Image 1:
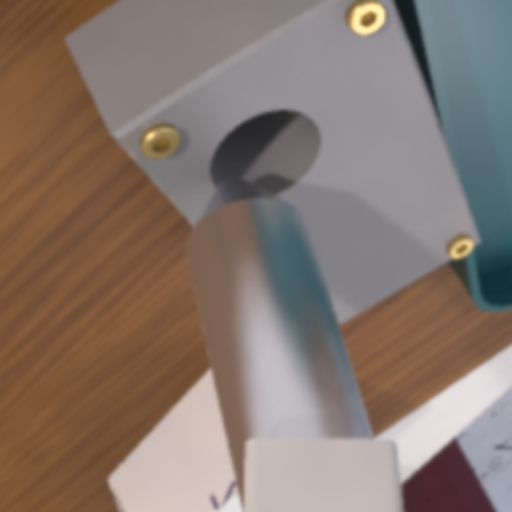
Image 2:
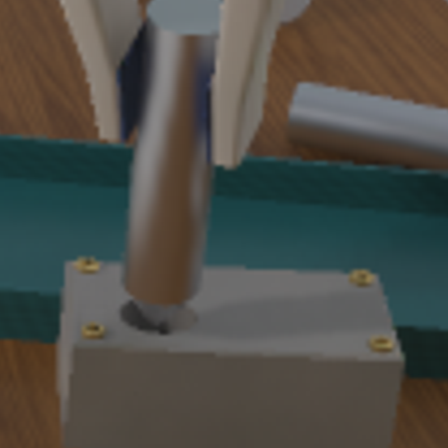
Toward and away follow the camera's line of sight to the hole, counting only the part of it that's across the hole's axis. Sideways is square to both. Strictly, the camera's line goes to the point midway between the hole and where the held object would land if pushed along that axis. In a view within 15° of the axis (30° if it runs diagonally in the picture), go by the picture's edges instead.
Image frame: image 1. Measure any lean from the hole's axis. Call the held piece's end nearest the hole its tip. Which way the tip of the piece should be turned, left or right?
It should be turned to the left.
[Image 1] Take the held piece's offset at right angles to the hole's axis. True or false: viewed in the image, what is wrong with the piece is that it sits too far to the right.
False
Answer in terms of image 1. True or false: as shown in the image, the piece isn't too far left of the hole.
False
